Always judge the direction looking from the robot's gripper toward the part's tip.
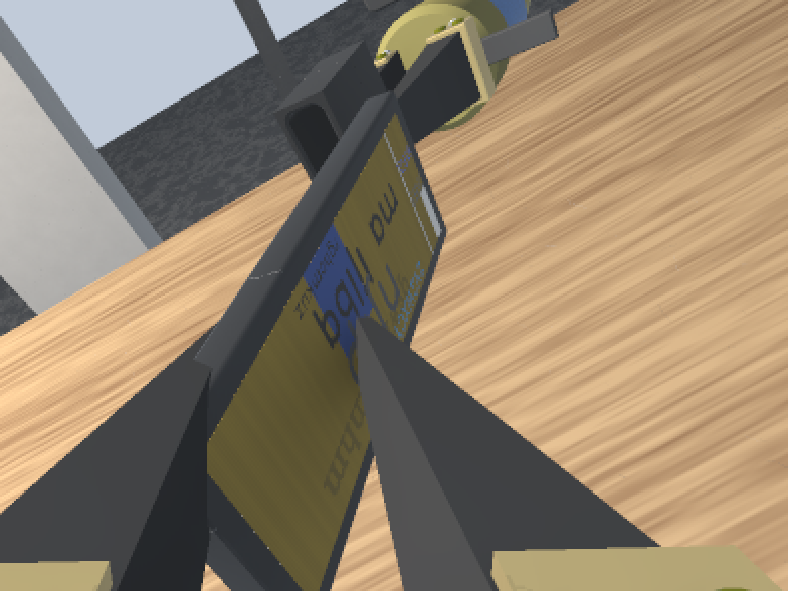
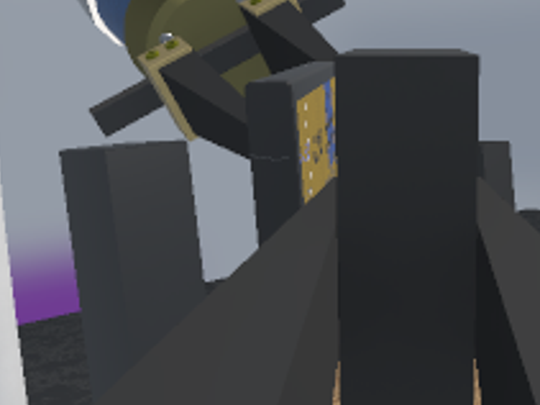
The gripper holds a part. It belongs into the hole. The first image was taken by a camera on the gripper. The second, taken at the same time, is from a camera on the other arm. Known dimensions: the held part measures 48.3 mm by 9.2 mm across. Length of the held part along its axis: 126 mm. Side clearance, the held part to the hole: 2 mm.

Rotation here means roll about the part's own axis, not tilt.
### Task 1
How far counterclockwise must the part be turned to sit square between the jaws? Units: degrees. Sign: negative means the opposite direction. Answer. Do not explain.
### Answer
-27
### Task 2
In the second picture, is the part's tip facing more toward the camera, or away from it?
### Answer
Toward
